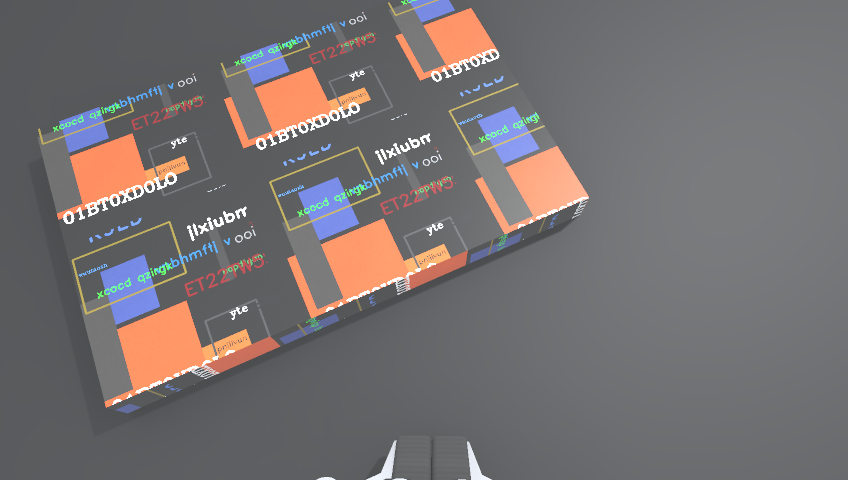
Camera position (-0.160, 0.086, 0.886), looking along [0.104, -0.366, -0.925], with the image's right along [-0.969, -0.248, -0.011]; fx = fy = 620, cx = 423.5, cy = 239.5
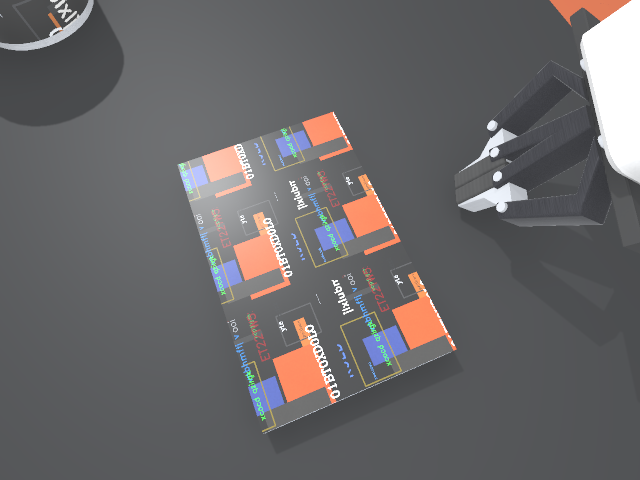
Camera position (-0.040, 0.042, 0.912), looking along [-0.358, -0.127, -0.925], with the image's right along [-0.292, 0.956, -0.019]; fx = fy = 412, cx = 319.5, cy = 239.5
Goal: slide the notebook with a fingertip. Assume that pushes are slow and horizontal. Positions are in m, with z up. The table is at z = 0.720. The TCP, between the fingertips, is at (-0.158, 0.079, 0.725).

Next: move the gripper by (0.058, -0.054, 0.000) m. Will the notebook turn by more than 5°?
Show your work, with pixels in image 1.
The push goes from (431, 463) to (280, 216).
In image 1, it goes mostly up.
The center of mass is at (308, 172).
The push's line passes left of the center of mass.
Pushing up, left of the center of mass, turns it clockwise.
Answer: Yes.
